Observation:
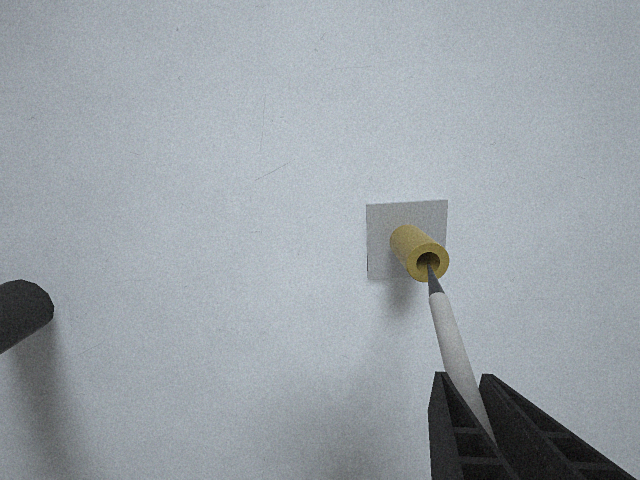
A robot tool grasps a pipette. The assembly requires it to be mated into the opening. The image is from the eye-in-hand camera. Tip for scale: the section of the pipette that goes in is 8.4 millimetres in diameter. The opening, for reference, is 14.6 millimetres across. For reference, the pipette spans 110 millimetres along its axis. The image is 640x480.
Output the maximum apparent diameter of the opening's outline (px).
24
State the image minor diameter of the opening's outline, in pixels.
21
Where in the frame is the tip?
(428,265)
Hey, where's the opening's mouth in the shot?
(428,263)
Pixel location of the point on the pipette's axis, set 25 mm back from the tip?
(435,291)
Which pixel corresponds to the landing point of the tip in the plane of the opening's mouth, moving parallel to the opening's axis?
(422,259)
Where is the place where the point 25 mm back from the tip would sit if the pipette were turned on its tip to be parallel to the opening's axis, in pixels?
(445,283)
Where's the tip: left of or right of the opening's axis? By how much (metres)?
0.003 m left
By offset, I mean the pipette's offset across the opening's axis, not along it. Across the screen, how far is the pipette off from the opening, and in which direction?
3 mm to the left
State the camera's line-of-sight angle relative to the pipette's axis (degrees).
33
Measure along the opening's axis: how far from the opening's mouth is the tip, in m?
0.010 m
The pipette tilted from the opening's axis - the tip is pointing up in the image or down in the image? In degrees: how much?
11° up
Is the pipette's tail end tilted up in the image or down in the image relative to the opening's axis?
Down
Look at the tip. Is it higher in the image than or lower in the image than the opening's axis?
Higher
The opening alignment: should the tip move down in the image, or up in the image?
Down
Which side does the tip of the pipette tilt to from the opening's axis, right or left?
Right
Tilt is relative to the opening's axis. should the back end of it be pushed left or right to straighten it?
right
